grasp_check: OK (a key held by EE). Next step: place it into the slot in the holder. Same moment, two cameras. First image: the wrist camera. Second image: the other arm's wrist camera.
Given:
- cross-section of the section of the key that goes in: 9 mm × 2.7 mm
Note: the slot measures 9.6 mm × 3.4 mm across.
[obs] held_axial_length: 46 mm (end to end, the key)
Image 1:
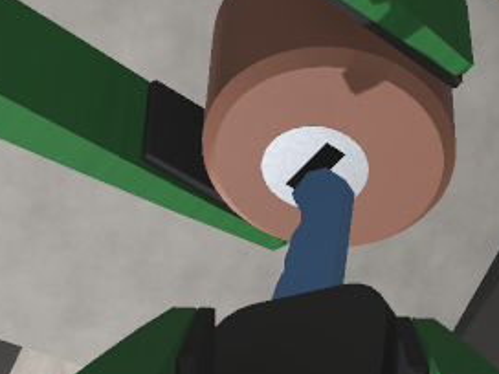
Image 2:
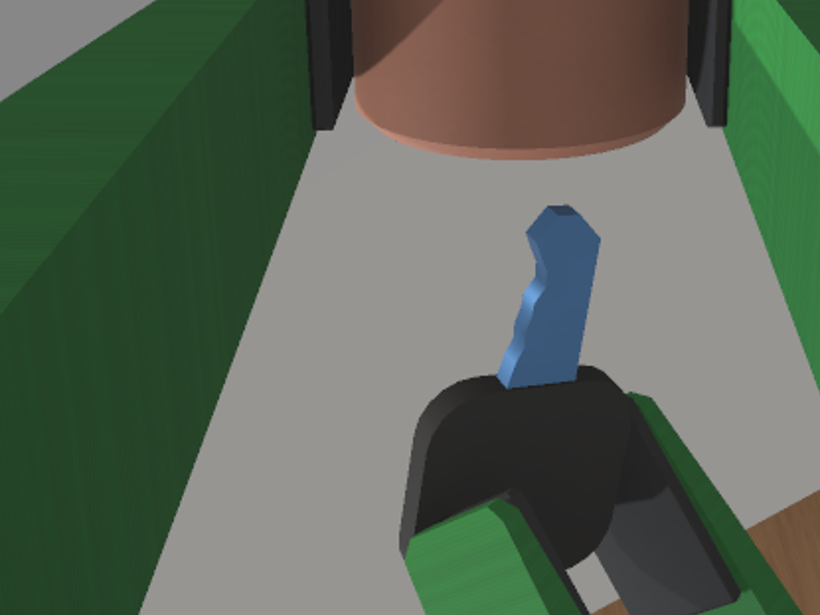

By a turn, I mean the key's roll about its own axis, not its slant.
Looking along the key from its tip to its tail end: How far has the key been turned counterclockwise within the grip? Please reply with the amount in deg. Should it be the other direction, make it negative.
-29.5
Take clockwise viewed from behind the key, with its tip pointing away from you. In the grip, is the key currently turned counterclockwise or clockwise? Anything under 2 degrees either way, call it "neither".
Counterclockwise
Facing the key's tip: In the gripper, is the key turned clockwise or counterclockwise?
Clockwise
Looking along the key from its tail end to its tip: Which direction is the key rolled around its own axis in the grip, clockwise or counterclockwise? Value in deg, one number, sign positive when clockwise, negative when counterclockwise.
-29.5
